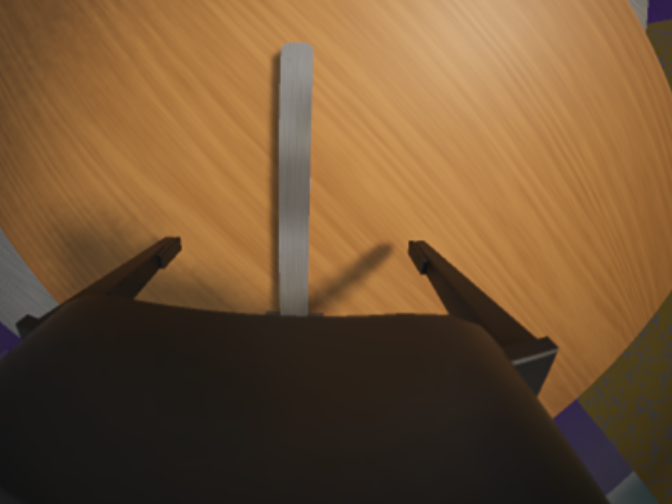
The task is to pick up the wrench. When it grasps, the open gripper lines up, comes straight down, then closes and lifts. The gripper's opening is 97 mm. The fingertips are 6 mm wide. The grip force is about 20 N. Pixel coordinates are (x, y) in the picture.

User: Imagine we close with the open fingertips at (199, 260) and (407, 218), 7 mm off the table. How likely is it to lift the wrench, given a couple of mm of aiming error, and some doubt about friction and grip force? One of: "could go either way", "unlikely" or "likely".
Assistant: could go either way
